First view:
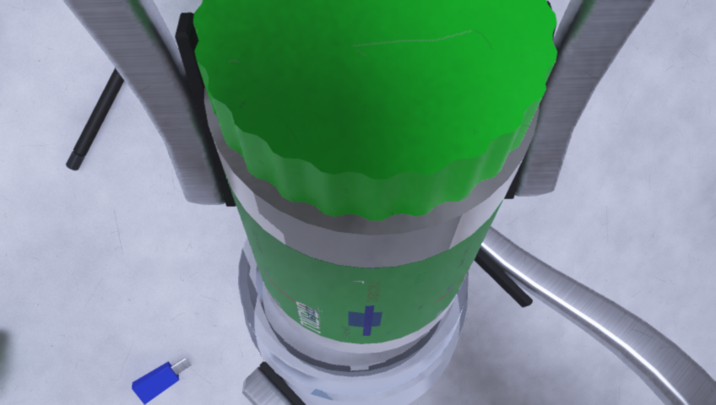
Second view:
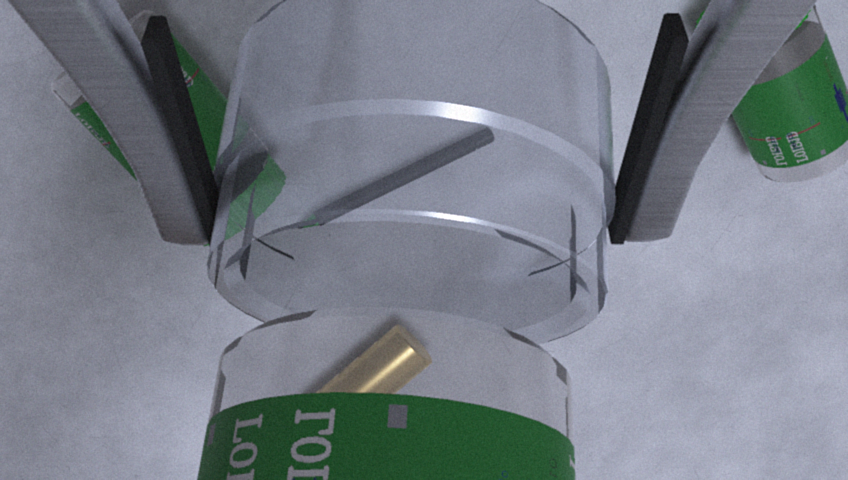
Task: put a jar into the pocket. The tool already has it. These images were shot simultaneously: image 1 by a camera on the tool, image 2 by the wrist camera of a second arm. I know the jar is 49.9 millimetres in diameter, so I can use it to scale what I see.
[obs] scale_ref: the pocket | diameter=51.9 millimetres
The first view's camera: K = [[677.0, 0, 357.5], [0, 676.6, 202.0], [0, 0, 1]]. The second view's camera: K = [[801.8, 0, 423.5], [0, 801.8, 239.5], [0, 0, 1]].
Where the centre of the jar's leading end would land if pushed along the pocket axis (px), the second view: [402, 291]
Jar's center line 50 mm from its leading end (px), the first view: [367, 155]

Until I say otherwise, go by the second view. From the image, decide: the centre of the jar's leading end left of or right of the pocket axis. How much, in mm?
Left, 0.7 mm
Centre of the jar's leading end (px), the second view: [396, 370]
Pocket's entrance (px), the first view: [352, 266]
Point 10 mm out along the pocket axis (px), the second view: [402, 362]
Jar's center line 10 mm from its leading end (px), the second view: [391, 439]

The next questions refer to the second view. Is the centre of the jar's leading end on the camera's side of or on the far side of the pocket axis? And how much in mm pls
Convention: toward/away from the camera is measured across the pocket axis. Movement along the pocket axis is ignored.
Camera's side, 3.2 mm

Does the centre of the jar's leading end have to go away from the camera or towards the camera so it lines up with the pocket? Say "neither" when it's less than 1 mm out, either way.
Away
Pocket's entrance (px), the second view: [406, 299]
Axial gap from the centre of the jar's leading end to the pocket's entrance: 12.2 mm
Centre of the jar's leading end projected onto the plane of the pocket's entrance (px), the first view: [363, 273]
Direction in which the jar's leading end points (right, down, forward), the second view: [0.05, -0.88, 0.47]

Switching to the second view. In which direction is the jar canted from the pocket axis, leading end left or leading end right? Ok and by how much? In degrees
Left, 0.3 deg
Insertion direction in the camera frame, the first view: [0.03, 0.47, 0.88]
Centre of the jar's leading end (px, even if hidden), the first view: [362, 254]

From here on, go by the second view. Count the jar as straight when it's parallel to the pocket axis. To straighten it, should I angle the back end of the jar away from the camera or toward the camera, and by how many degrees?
Away from the camera, 4.0 degrees

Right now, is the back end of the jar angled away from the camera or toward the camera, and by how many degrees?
Toward the camera, 4.0 degrees

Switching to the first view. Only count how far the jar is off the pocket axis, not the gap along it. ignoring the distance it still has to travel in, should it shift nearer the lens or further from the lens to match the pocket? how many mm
further from the lens, 2.1 mm

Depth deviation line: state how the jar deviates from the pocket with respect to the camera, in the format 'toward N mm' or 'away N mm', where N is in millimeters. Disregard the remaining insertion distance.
toward 2.1 mm
